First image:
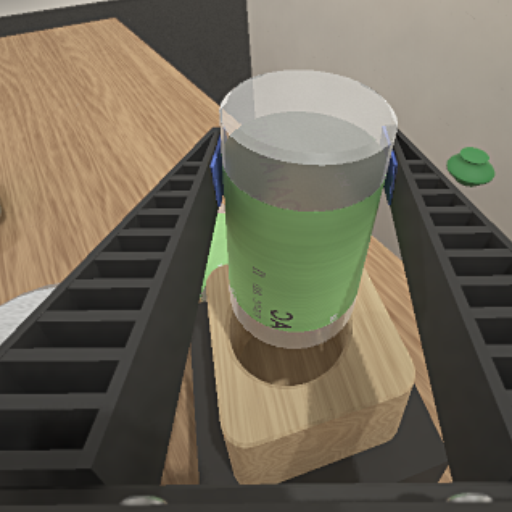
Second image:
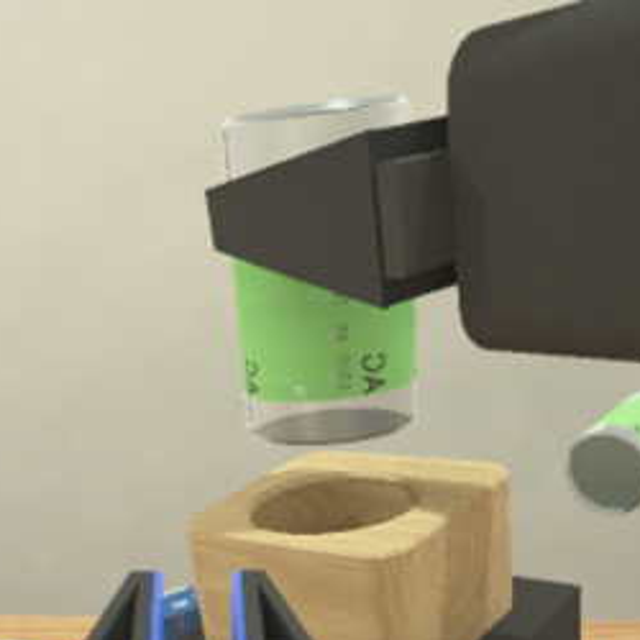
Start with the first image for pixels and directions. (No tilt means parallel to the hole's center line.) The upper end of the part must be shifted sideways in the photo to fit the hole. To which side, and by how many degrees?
Left, 4°

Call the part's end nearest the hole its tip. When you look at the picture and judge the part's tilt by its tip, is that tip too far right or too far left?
The tip is too far left.

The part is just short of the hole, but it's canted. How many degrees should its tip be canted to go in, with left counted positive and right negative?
-4°

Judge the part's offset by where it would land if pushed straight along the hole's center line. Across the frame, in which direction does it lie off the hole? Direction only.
right

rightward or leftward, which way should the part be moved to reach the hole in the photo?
leftward
